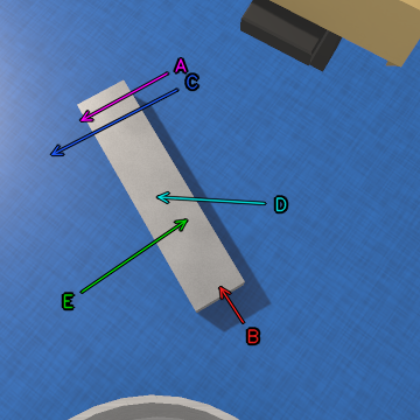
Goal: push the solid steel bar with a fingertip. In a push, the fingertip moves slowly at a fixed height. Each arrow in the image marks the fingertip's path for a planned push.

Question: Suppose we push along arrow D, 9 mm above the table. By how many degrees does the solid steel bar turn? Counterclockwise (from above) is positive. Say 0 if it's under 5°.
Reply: -11
